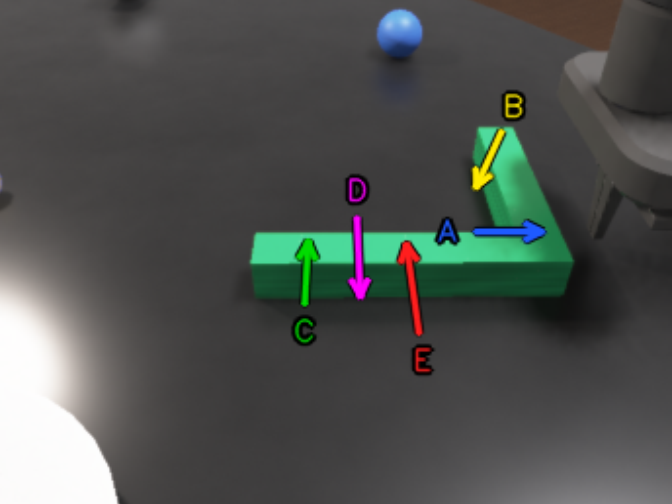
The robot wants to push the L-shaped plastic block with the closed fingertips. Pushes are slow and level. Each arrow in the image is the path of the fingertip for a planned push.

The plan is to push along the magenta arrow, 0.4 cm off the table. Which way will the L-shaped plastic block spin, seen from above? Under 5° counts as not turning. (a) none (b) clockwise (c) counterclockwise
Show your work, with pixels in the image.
The push goes from (356, 218) to (360, 296).
In the image, it goes mostly down.
The center of mass is at (456, 230). Projected to the push's height, it's at (455, 240).
The push's line passes left of the center of mass.
Pushing down, left of the center of mass, turns it counterclockwise.
Answer: c
